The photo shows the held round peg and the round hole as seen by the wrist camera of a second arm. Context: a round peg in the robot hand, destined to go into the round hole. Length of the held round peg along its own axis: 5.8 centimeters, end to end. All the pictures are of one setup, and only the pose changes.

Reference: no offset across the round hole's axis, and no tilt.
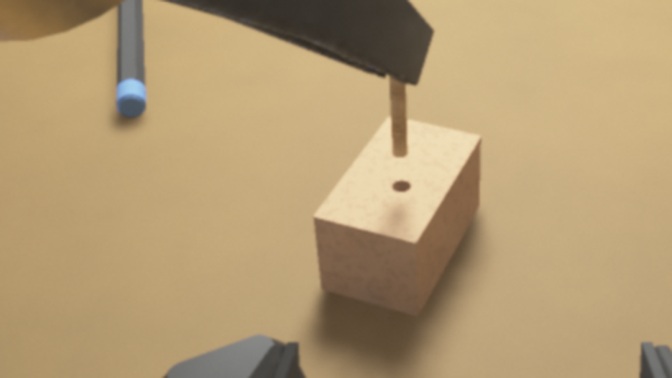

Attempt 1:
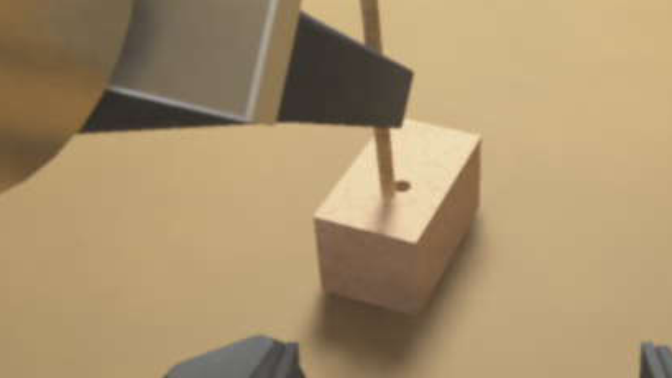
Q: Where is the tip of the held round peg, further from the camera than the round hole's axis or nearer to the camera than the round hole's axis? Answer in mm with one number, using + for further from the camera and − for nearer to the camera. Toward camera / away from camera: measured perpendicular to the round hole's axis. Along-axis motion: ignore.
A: -5.1
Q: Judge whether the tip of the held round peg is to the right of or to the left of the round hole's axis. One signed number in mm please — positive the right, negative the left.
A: -3.4
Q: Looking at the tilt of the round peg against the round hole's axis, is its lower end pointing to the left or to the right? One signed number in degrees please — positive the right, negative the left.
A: +2
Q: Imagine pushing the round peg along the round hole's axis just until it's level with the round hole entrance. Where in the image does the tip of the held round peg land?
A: (388, 199)
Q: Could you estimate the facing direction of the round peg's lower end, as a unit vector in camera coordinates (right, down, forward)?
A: [0.03, 0.81, 0.58]

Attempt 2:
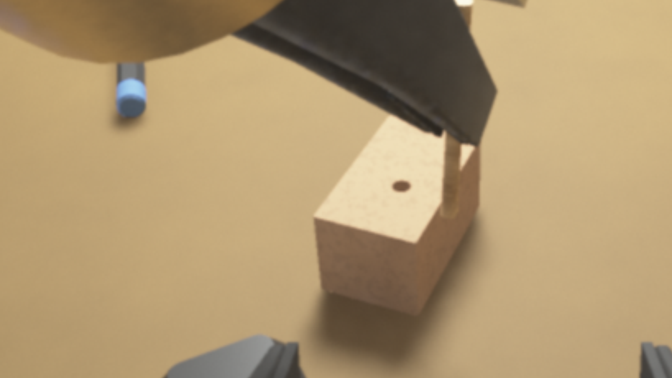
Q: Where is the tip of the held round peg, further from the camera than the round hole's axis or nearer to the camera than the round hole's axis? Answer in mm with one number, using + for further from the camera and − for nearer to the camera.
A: -19.0
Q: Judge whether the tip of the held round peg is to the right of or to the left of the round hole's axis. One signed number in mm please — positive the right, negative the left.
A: +11.6
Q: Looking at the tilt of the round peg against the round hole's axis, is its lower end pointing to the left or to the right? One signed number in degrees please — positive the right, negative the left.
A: -3
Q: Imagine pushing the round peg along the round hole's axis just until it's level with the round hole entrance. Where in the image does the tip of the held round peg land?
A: (448, 234)
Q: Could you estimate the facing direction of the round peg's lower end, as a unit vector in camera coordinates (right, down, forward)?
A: [-0.06, 0.80, 0.60]

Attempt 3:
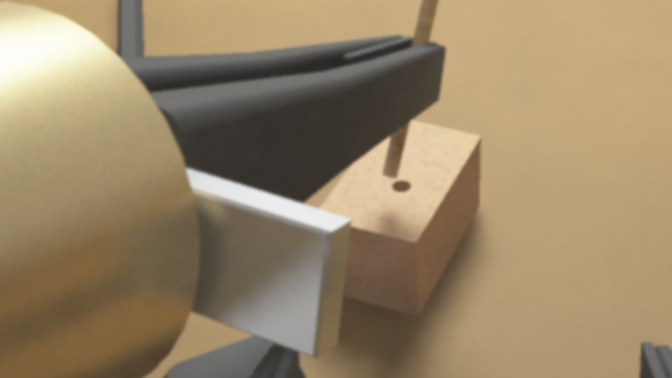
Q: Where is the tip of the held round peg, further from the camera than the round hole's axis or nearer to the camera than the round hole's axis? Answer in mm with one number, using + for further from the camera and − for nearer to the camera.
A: -5.4
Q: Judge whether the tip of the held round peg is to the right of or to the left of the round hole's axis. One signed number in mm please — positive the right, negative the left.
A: -2.8
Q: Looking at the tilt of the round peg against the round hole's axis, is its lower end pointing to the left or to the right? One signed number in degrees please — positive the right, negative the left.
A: -15
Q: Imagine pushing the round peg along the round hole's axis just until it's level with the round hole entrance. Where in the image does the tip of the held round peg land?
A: (390, 200)
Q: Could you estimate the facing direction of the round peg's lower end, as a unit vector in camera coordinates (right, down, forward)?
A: [-0.23, 0.96, 0.16]

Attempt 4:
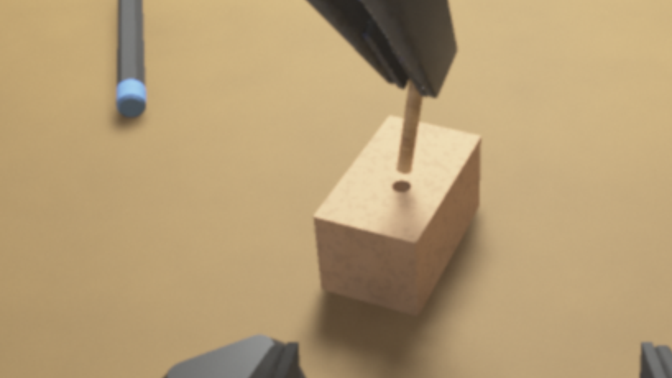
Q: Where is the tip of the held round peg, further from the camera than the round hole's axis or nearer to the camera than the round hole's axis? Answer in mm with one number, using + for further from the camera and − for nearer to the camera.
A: +1.3
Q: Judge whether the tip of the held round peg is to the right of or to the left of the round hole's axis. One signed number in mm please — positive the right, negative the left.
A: +0.8
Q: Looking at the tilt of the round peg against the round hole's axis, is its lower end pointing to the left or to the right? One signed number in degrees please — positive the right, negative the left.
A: -9
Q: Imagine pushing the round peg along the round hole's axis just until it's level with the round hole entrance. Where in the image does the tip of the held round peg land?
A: (404, 183)
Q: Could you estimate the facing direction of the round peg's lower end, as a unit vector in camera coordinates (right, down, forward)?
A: [-0.16, 0.87, 0.47]

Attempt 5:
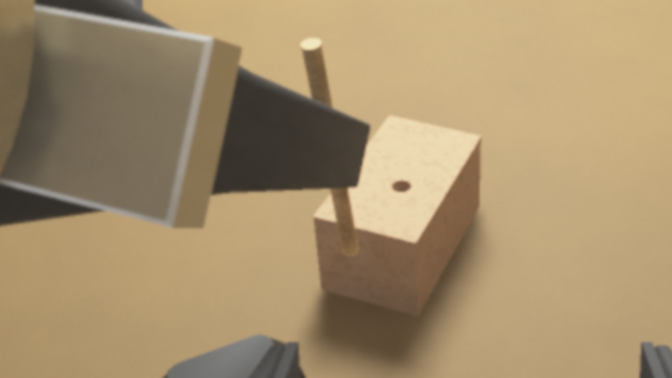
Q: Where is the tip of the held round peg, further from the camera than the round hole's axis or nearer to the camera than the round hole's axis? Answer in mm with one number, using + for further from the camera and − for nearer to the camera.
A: -26.4
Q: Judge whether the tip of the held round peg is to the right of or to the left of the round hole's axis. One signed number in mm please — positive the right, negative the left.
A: -13.2
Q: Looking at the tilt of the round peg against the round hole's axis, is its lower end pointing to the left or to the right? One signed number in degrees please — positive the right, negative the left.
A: +5
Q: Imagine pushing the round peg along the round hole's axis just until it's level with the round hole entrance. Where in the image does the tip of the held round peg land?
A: (351, 259)
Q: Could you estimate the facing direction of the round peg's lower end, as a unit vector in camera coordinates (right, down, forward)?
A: [0.06, 0.78, 0.63]

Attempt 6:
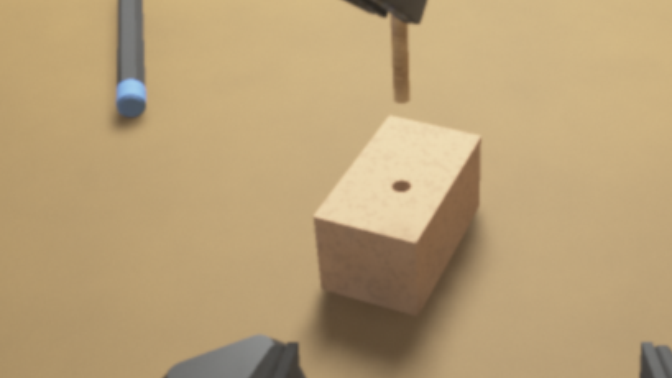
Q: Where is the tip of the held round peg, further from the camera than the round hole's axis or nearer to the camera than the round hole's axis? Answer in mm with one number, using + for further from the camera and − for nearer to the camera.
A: +1.5
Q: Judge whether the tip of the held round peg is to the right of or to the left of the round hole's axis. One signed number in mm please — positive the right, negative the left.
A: +0.9
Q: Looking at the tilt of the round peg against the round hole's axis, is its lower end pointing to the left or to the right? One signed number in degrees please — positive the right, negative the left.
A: 0
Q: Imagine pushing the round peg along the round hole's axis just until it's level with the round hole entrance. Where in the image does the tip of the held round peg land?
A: (404, 182)
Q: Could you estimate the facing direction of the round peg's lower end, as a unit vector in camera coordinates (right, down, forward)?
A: [-0.01, 0.80, 0.60]

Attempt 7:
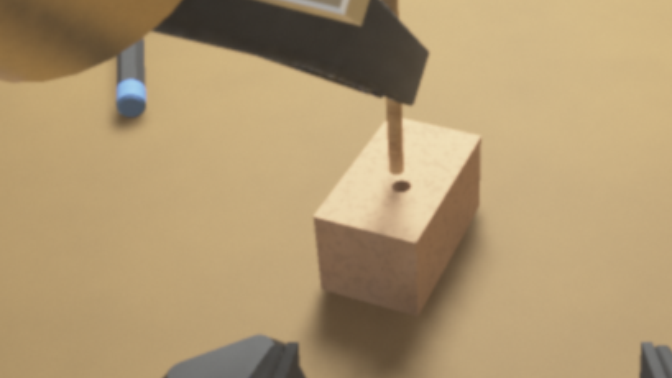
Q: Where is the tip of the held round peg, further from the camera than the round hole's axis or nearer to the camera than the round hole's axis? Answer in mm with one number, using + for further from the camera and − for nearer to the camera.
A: +2.9
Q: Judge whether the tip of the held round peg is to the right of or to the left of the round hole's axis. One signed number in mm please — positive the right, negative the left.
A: -1.1
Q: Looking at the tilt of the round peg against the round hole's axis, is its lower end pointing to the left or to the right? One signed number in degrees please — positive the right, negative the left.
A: 0
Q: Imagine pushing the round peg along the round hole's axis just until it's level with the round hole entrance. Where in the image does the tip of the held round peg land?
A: (396, 179)
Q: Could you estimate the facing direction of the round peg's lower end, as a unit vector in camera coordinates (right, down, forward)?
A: [-0.01, 0.80, 0.60]
